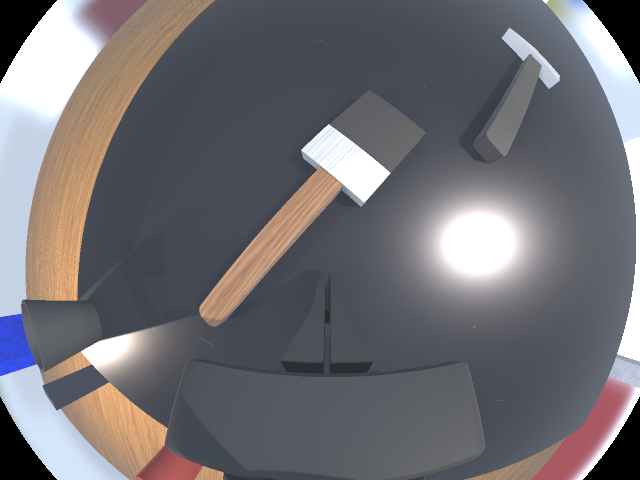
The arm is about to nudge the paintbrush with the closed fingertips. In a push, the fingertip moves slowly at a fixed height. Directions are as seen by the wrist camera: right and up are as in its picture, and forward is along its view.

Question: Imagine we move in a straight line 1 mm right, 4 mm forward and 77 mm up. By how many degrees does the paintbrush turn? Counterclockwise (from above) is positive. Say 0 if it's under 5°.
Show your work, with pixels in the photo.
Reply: The push goes from [327, 277] to [329, 156].
In the photo, it goes mostly up.
The center of mass is at [327, 182].
The push's line passes through the center of mass.
Pushing up, through the center of mass, slides it with almost no turn.
Answer: 0
